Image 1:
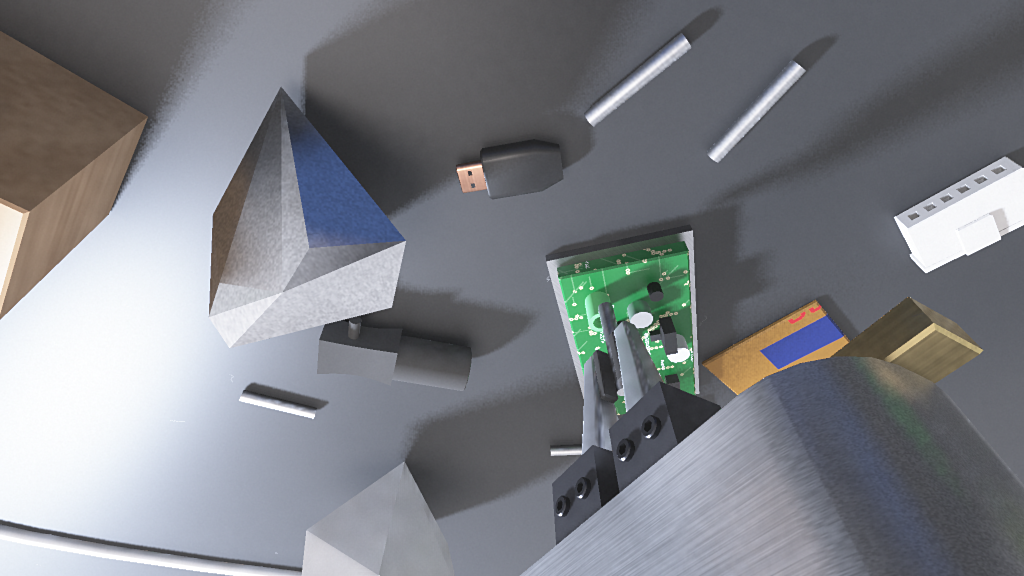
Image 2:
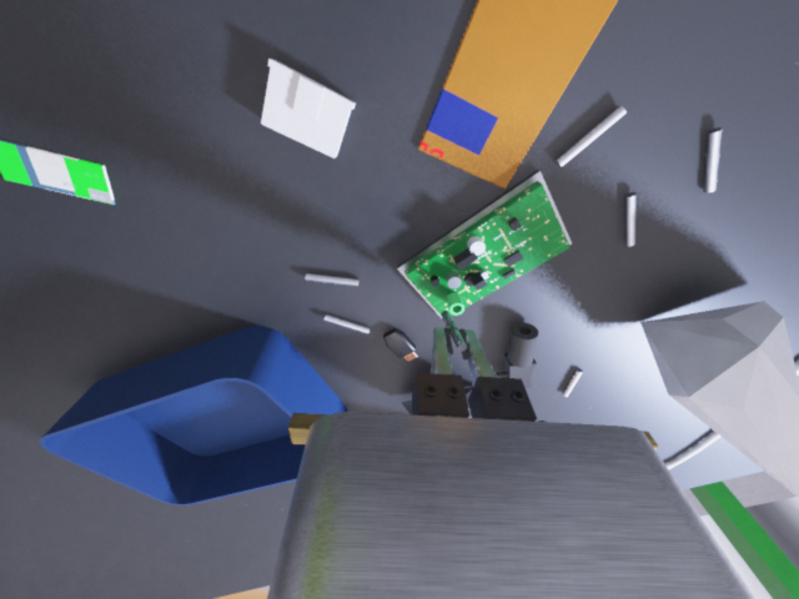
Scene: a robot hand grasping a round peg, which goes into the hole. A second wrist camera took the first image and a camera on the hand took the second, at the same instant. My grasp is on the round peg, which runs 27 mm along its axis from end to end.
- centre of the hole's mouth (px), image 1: [601, 322]
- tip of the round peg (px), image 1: [605, 306]
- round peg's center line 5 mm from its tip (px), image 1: [608, 320]
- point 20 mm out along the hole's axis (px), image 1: [612, 376]
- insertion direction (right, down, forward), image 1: [-0.02, -0.65, 0.76]
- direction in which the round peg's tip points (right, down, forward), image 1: [-0.07, -0.75, 0.66]
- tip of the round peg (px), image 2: [444, 313]
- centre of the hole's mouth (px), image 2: [457, 309]
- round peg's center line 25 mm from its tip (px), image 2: [460, 344]
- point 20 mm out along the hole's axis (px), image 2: [465, 336]
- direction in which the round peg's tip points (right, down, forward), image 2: [-0.15, -0.50, 0.86]
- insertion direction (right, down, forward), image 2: [-0.04, -0.59, 0.81]
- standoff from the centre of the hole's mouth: 0.5 mm
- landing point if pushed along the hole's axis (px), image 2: [444, 313]
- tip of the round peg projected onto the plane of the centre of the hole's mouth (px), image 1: [604, 305]

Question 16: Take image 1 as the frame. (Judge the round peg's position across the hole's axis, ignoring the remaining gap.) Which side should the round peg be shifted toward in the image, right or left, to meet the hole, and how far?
Left, 1.9 mm

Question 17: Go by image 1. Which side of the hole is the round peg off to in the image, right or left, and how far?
Right, 1.9 mm

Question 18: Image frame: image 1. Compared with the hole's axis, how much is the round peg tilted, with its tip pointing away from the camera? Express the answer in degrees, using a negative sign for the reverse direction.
-9

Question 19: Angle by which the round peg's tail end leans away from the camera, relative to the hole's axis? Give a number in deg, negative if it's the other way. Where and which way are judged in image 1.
9

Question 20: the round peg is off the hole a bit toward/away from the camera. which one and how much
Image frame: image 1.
toward, 6.4 mm

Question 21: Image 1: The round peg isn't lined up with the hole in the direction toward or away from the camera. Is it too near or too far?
Too near
